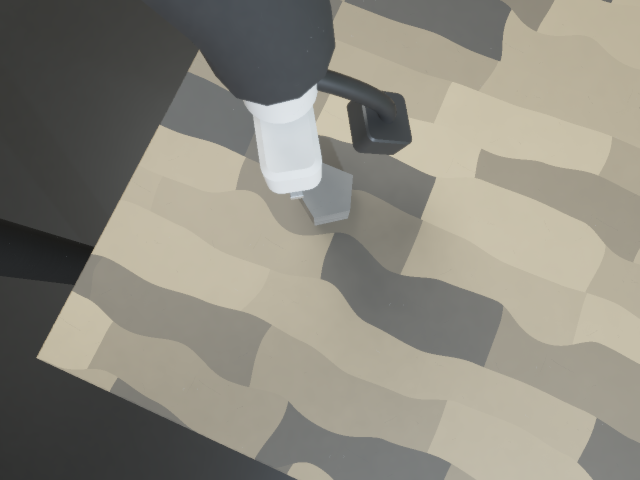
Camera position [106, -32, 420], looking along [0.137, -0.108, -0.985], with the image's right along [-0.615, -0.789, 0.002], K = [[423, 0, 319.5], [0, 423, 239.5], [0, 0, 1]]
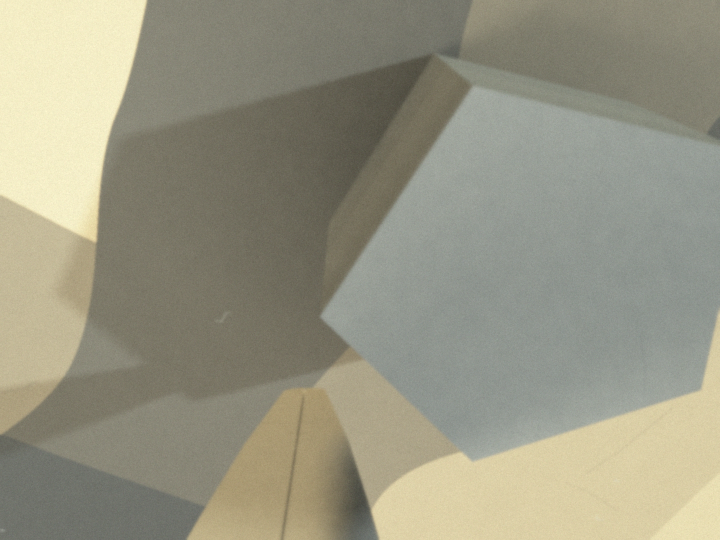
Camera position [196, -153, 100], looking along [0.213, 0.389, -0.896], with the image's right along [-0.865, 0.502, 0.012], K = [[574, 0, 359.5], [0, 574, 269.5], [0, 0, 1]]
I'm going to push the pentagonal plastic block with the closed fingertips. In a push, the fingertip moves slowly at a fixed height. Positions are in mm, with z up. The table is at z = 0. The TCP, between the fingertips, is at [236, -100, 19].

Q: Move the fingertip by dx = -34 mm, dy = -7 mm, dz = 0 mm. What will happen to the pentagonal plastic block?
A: It slides along with almost no turn.

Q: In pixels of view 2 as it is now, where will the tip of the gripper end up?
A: [465, 283]
